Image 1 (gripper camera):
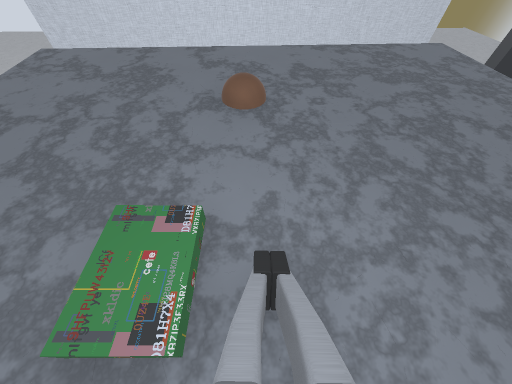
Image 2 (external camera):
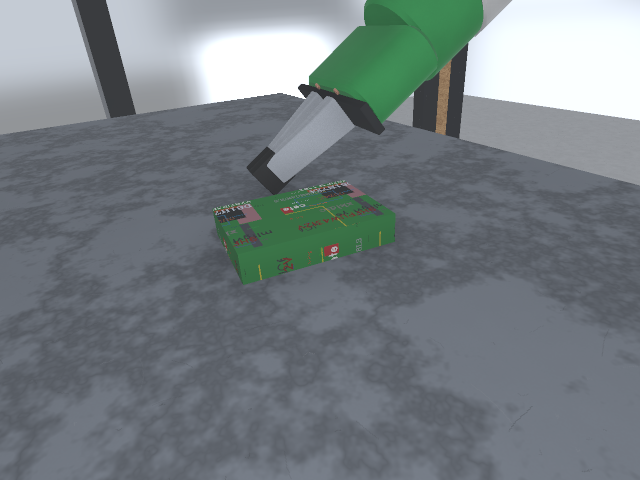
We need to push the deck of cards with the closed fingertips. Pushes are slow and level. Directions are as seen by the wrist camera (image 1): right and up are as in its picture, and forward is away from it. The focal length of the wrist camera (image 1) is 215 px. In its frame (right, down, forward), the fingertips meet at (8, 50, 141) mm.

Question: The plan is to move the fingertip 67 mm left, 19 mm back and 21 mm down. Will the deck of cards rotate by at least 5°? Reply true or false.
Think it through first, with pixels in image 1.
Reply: The push goes from (268, 267) to (151, 317).
In image 1, it goes mostly left.
The center of mass is at (144, 269).
The push's line passes below the center of mass.
Pushing left, below the center of mass, turns it clockwise.
Answer: true
